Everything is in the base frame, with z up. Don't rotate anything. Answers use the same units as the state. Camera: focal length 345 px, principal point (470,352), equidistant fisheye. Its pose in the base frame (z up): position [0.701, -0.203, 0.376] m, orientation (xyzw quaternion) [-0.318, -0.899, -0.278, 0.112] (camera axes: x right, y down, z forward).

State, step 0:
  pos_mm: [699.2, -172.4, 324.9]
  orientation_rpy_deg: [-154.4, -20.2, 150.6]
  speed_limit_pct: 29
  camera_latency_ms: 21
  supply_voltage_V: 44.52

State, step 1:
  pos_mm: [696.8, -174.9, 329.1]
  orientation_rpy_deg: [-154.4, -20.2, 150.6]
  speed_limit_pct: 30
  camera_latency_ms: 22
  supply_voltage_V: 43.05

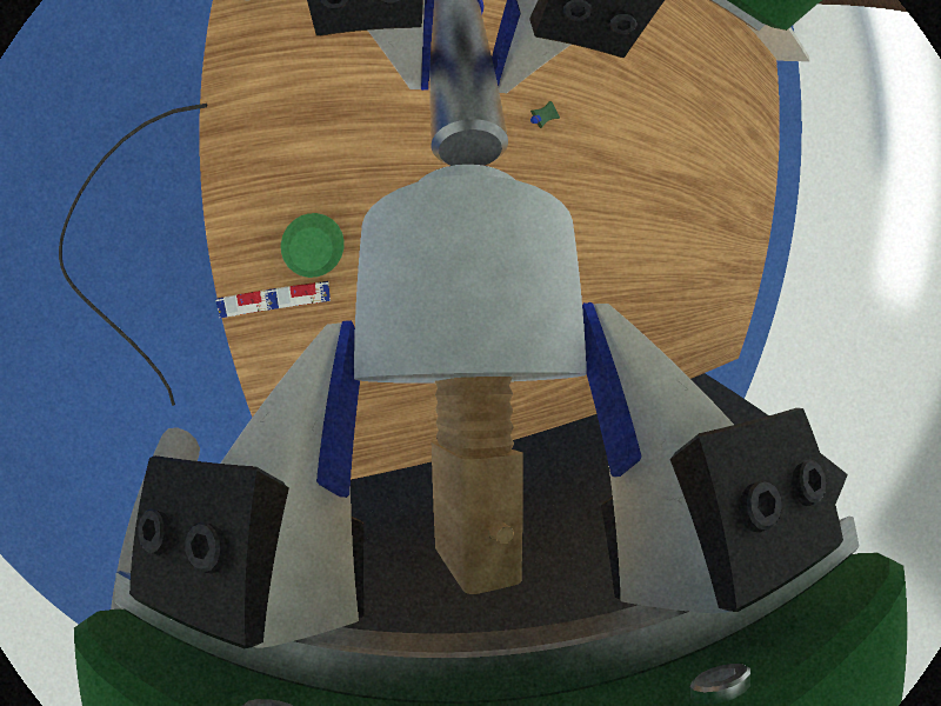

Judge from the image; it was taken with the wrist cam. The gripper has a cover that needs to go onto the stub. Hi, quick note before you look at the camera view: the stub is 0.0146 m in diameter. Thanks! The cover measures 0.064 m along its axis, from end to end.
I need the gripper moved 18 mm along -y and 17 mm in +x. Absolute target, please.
[713.8, -192.9, 329.1]

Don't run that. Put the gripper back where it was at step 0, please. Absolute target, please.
[699.2, -172.4, 324.9]

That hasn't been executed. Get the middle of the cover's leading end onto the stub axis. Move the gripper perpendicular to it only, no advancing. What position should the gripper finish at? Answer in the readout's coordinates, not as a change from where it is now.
[695.6, -175.6, 331.2]
